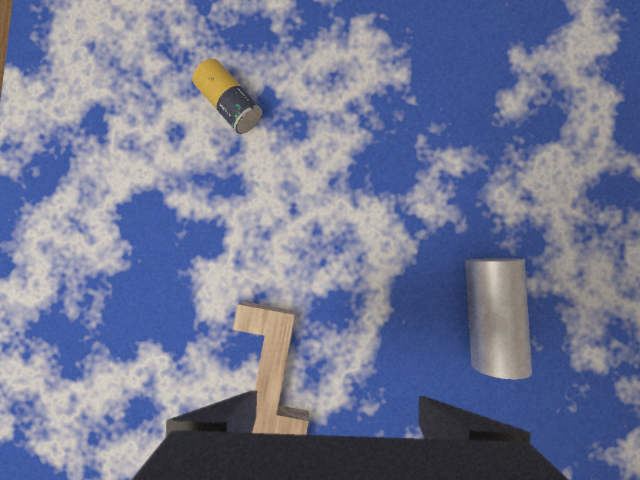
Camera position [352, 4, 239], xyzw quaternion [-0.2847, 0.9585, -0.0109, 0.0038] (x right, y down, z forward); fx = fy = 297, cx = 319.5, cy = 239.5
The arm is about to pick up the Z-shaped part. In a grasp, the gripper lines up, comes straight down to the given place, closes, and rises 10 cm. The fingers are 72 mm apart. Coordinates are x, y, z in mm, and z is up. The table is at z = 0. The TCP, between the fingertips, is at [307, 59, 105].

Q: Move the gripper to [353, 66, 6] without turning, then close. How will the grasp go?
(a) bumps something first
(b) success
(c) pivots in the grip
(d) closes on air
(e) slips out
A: b

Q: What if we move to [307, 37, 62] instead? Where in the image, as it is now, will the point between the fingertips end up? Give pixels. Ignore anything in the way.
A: [353, 335]
